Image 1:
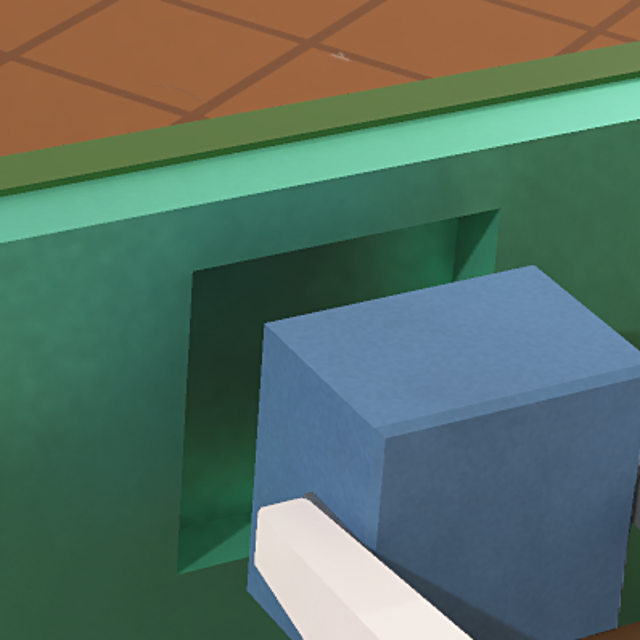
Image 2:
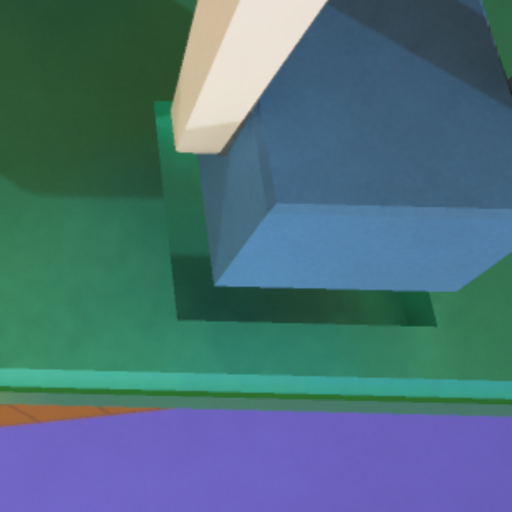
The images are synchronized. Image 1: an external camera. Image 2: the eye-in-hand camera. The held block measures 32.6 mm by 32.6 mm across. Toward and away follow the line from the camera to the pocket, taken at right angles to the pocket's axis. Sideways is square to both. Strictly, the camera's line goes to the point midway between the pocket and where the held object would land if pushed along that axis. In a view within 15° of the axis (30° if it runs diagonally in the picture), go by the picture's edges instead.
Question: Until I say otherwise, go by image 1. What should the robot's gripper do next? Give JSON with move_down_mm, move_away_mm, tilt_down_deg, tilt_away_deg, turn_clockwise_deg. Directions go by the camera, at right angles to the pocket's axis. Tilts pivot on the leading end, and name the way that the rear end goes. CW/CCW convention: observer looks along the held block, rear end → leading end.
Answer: {"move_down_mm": 1.1, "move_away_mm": 1.1, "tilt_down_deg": 0, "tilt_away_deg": 0, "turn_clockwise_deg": 0}
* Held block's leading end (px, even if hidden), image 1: (386, 423)
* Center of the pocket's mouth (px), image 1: (338, 391)
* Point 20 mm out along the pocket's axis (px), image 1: (433, 482)
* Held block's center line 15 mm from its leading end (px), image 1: (460, 493)
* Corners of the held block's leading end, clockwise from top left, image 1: (267, 325), (521, 270), (495, 514), (250, 577)
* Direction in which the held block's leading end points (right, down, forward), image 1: [-0.48, -0.43, 0.76]
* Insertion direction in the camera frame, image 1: [-0.48, -0.43, 0.76]
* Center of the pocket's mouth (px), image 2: (286, 206)
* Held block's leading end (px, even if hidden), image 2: (311, 185)
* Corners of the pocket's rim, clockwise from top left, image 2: (153, 101), (382, 107), (437, 326), (177, 320)
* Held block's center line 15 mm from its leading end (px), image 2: (354, 130)
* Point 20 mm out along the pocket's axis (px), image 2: (337, 140)
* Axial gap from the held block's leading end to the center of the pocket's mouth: 10 mm
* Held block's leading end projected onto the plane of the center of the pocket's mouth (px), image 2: (287, 215)
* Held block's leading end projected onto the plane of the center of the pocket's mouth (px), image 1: (340, 379)
